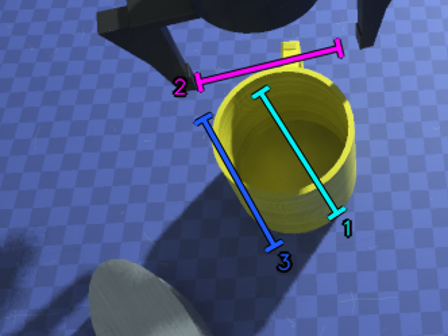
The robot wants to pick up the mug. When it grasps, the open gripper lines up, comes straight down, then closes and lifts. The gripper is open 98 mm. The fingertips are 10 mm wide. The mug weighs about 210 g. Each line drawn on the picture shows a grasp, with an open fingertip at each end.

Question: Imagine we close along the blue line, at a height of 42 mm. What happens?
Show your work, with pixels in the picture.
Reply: Open fingertips: (203, 119) and (274, 245)
Way in: clear.
The fingers overlap it by 35 mm from their tips.
They meet a corner or a slope.
That's too steep for friction to hold.
Answer: It slips out as the fingers close.
